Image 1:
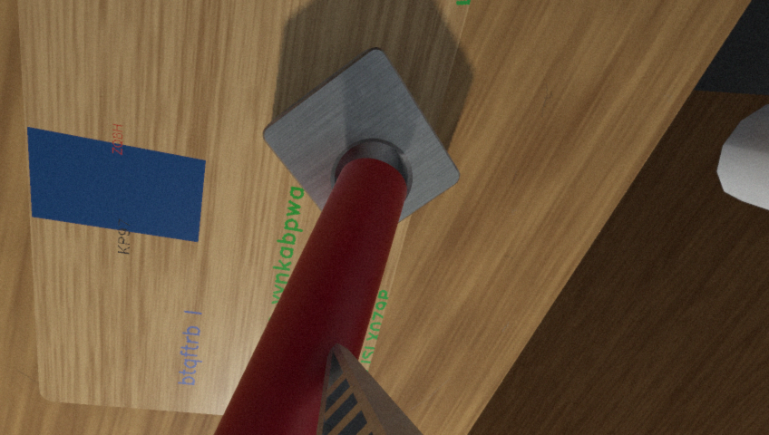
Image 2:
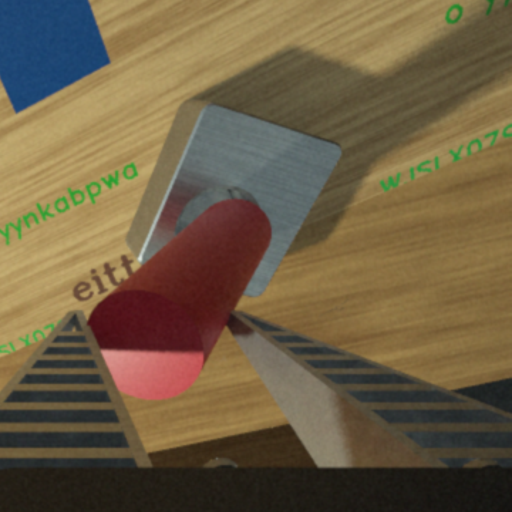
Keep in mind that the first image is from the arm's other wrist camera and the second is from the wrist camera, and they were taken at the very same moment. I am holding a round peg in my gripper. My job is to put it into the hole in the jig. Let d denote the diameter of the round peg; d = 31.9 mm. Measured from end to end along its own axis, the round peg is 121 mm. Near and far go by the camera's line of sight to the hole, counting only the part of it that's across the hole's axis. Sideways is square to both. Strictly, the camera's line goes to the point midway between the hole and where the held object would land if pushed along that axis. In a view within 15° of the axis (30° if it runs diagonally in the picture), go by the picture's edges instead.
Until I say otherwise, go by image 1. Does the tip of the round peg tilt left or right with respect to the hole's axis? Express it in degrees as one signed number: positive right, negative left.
28
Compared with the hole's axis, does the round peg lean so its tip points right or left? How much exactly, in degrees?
Right, 28°
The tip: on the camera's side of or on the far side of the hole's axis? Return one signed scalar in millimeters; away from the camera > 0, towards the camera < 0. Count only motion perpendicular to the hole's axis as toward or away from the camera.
-2
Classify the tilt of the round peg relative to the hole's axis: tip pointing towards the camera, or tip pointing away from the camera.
Towards
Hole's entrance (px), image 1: x=372, y=179
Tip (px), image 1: x=372, y=186
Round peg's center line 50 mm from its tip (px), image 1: x=339, y=272
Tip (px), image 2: x=231, y=234
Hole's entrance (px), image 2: x=217, y=229
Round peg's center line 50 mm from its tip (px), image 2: x=205, y=267
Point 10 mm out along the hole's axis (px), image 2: x=226, y=235
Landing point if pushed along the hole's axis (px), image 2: x=218, y=225
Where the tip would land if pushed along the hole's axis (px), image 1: x=369, y=177
